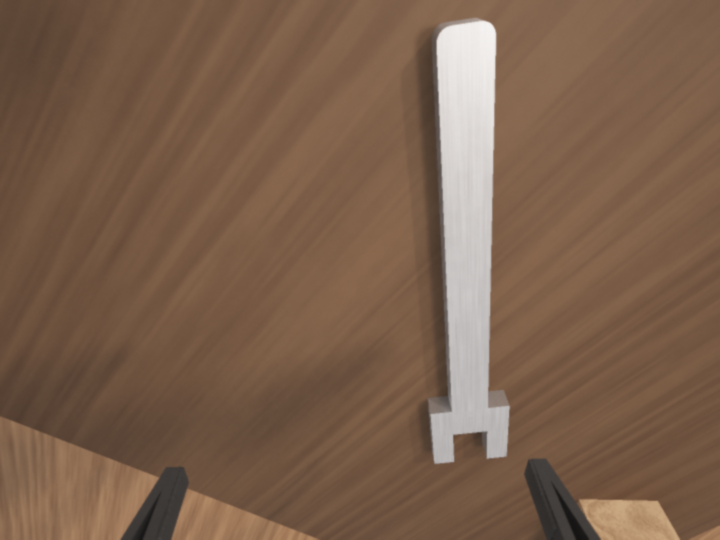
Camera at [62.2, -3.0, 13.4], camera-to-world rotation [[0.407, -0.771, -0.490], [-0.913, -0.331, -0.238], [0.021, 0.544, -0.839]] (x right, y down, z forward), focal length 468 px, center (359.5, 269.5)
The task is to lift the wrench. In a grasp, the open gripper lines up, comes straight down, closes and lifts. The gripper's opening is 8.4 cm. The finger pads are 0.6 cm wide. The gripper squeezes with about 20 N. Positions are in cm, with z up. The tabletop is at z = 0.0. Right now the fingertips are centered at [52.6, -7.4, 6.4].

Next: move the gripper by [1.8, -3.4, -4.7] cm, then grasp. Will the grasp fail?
Yes.

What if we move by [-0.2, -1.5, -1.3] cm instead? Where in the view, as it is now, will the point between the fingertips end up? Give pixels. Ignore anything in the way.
[400, 445]

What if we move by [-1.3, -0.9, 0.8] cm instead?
[371, 538]

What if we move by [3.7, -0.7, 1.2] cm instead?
[470, 424]
